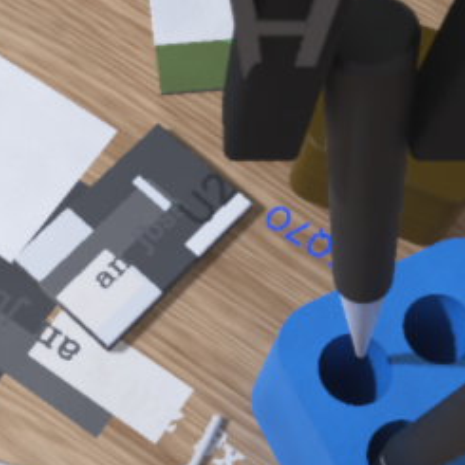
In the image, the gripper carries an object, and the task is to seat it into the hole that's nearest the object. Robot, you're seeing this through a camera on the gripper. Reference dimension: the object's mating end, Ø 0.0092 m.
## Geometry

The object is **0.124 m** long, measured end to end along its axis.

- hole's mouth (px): (355, 369)
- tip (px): (360, 353)
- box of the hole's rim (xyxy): [317, 333, 392, 405]
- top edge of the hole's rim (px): (352, 333)
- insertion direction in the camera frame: [0.00, 0.32, 0.95]
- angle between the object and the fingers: 12°
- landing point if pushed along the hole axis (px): (355, 360)
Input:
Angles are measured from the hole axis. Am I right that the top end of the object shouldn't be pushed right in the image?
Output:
No
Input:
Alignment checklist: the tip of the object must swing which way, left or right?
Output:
left
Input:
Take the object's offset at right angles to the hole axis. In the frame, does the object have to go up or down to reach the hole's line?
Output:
It has to go down in the frame.
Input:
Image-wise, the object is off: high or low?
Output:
High
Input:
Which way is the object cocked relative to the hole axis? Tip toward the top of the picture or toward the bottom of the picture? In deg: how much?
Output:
1° down
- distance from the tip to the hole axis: 2 mm
